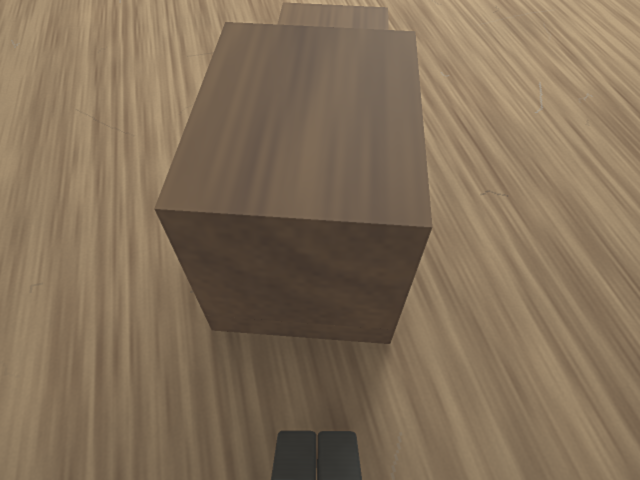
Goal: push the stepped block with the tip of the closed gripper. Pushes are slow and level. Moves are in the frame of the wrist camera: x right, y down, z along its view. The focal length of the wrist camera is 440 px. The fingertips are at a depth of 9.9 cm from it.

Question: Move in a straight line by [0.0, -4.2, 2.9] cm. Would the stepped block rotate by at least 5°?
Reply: No

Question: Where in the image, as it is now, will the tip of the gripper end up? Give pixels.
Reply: [316, 263]

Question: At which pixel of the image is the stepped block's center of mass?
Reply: [315, 153]
